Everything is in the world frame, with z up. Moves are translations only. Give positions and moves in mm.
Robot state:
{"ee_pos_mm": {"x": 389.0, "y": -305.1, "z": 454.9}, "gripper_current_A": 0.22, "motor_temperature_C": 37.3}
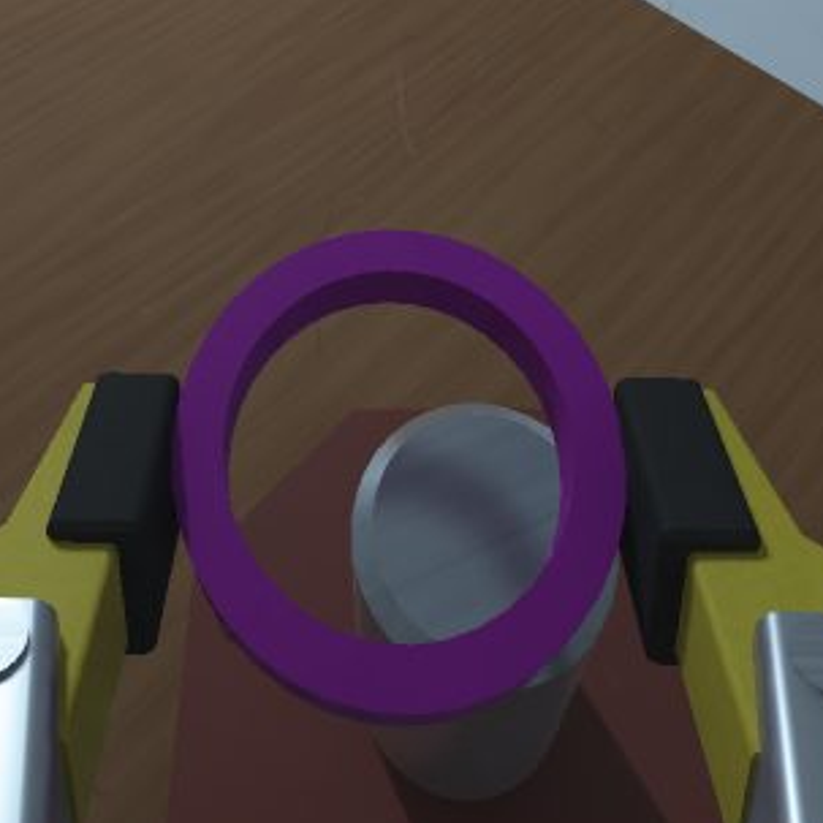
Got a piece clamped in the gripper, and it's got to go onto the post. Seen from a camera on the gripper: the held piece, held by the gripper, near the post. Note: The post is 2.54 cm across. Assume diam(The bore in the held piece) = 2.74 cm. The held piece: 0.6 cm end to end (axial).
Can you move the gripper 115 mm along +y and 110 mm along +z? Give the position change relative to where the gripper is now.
{"x": 0.0, "y": 115.0, "z": 110.0}
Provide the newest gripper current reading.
0.22 A
